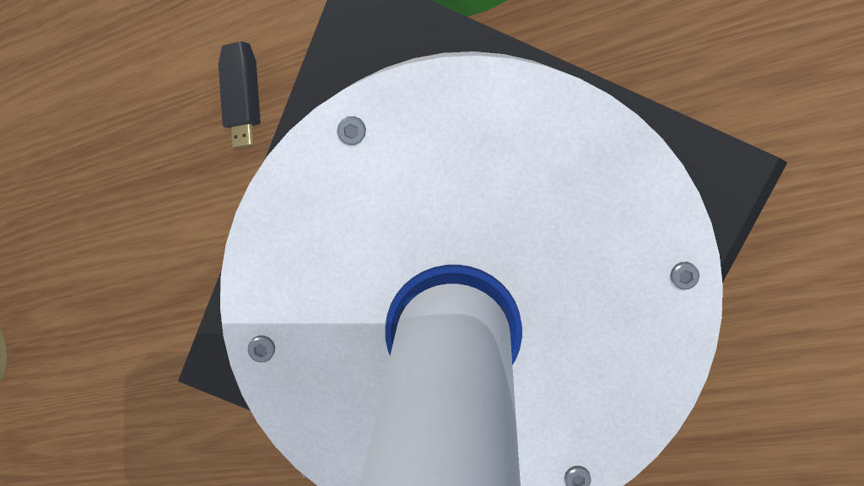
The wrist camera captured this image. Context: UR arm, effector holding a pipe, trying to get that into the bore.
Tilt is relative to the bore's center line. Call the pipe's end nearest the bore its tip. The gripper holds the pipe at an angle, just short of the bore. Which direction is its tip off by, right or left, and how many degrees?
Right, 2.2 degrees
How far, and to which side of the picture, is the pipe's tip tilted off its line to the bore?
2.2° to the right
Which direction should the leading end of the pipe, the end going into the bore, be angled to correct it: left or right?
left
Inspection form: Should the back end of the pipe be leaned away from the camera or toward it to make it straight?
The back end should be leaned 4.2° toward the camera.
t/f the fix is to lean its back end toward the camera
true
